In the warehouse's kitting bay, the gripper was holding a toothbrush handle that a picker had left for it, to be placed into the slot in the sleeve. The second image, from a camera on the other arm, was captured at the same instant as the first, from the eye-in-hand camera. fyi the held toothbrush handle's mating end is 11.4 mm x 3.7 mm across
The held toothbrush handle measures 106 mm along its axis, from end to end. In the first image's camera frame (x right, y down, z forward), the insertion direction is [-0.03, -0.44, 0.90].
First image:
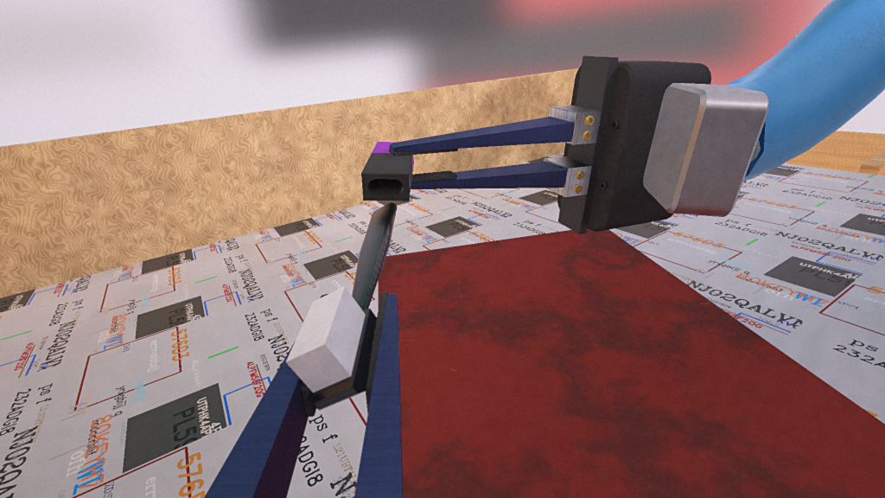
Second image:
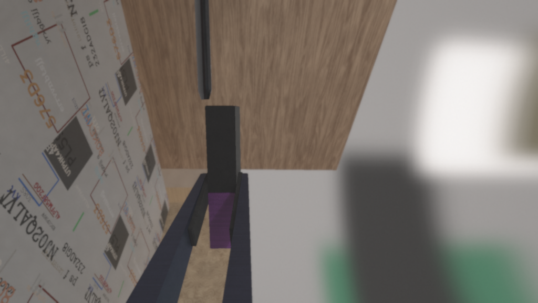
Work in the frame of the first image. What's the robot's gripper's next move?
Turn the toothbrush handle 28° clockwise, as seen from its rear end. Move the toothbrush handle 2 mm to the left and 8 mm nearer to the camera. Then slide it straight in.
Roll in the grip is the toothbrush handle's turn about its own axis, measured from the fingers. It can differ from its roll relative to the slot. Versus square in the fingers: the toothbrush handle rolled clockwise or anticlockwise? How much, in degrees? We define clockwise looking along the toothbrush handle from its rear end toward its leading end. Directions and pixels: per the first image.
anticlockwise, 28°
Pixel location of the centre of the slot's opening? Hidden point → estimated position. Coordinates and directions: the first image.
[385, 187]
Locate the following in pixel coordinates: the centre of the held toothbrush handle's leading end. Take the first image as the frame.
[385, 207]
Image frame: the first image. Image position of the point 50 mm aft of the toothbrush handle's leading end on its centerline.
[370, 263]
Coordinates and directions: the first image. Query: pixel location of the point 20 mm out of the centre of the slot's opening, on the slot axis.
[380, 203]
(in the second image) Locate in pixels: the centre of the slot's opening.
[223, 105]
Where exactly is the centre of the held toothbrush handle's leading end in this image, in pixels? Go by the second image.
[205, 99]
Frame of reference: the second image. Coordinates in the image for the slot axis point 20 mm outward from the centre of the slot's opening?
[222, 57]
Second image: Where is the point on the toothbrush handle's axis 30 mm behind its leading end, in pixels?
[202, 26]
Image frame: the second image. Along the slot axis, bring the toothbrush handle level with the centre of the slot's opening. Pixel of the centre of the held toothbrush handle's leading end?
[205, 105]
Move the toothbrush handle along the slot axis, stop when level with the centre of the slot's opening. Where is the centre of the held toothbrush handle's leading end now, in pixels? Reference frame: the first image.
[386, 205]
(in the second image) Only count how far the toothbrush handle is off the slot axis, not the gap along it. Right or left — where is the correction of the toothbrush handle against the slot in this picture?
Right
